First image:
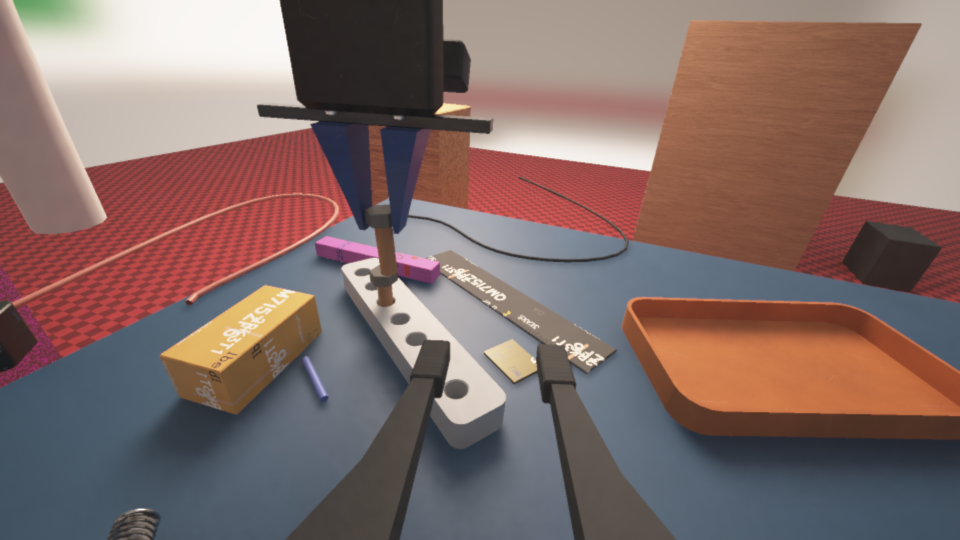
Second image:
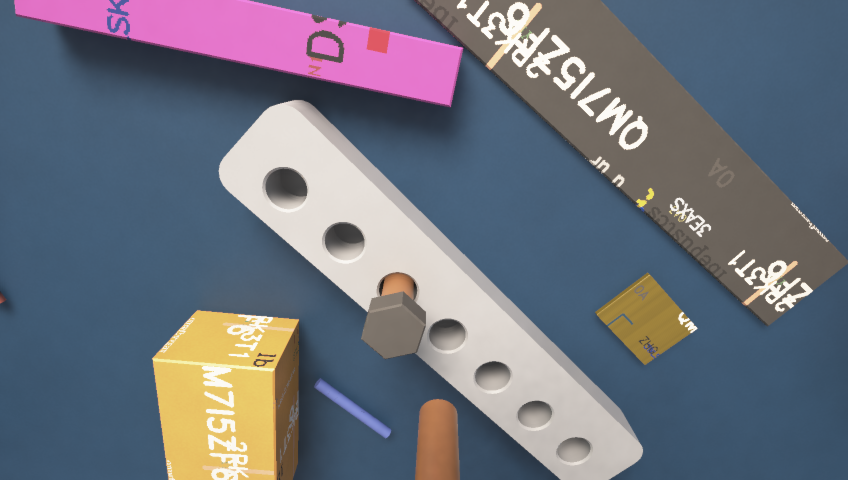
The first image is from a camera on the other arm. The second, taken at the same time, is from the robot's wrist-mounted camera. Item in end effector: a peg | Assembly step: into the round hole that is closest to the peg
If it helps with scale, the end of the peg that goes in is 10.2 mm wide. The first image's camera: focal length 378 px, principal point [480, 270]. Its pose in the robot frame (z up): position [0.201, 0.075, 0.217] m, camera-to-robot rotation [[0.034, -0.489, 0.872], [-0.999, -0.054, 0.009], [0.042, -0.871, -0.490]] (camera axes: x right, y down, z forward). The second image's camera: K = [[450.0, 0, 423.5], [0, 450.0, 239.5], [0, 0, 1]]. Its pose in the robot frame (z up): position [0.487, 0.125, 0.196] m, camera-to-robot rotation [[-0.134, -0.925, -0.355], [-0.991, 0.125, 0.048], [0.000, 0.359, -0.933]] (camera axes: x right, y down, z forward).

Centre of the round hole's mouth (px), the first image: [400, 318]
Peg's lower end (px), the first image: [389, 271]
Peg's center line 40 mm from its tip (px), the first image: [381, 209]
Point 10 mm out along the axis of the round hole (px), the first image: [399, 306]
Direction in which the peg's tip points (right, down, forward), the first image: [0.00, 0.87, 0.49]
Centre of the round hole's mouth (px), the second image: [447, 336]
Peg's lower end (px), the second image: [438, 414]
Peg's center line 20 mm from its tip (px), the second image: [437, 477]
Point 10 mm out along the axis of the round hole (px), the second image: [448, 353]
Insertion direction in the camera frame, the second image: [0.00, -0.36, 0.93]
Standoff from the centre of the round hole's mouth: 36 mm
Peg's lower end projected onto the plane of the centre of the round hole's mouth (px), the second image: [435, 339]
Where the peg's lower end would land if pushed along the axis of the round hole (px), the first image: [393, 318]
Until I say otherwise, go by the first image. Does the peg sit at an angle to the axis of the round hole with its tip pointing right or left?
Right
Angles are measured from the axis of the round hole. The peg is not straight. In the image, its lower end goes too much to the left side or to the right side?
right
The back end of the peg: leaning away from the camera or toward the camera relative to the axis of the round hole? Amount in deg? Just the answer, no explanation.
Away, 1 degree
